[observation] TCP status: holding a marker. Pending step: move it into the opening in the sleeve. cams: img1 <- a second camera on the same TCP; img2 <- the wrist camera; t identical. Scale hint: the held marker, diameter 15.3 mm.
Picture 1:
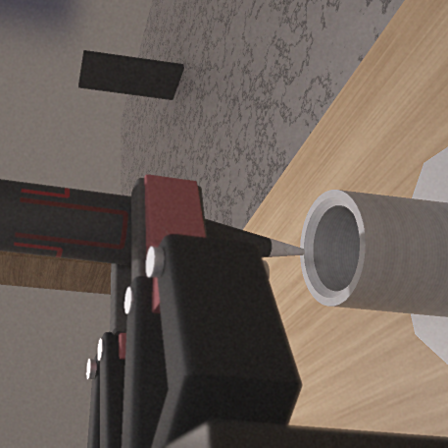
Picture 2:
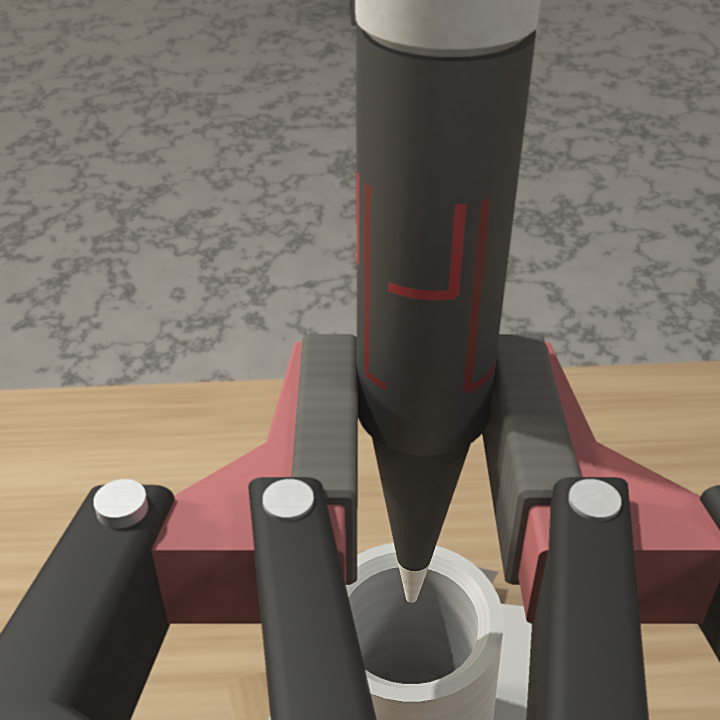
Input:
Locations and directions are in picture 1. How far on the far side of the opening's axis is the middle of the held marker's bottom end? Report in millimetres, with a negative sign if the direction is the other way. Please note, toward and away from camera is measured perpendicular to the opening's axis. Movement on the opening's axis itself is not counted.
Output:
-1.3
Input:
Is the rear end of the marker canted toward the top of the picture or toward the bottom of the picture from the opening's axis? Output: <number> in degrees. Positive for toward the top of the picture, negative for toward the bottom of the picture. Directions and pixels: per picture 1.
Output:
+1
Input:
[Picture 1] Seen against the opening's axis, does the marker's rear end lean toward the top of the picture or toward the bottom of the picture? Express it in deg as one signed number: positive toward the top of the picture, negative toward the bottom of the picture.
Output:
+1
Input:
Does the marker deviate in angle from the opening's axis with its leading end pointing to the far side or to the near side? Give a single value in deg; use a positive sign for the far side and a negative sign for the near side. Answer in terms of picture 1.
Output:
+2
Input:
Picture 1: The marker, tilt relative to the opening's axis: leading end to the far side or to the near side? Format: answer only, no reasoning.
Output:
far side
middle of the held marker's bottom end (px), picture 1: (303, 251)
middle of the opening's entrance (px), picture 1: (329, 246)
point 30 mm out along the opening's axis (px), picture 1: (207, 234)
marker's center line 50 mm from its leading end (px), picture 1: (92, 226)
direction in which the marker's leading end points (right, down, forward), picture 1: [0.98, 0.13, 0.13]
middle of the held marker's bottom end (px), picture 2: (411, 598)
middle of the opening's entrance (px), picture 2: (409, 615)
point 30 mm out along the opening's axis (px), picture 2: (409, 472)
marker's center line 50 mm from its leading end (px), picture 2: (428, 307)
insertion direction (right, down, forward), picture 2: [0.03, 0.78, 0.62]
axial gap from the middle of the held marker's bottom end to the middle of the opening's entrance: 7.1 mm
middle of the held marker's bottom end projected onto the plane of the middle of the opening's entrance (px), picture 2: (411, 628)
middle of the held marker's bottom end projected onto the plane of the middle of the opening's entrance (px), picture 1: (331, 254)
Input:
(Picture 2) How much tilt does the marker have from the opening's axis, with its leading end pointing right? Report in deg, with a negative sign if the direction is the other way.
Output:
-2
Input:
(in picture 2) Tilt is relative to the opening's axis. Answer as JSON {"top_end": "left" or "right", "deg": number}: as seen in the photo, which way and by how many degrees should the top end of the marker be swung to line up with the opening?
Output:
{"top_end": "left", "deg": 2}
